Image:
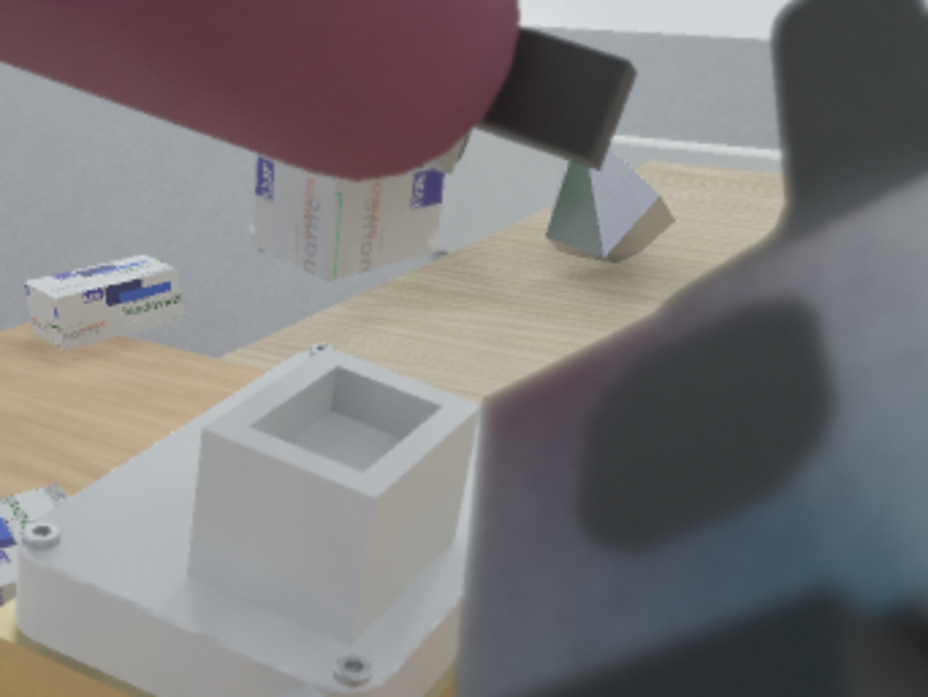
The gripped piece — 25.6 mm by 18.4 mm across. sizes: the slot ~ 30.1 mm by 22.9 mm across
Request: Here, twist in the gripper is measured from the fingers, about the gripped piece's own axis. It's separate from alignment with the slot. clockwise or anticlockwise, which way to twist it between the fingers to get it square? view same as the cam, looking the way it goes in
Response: anticlockwise
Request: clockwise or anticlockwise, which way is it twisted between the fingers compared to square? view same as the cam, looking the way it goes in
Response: clockwise
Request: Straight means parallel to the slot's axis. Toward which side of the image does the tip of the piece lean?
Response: Right
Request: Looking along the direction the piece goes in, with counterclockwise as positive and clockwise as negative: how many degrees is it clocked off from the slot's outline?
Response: -16.3°
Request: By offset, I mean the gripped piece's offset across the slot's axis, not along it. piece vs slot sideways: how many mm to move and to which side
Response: 4.8 mm, right
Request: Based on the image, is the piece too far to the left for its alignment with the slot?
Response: Yes
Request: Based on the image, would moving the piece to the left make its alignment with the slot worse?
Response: Yes
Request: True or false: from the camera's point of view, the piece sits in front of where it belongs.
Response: False
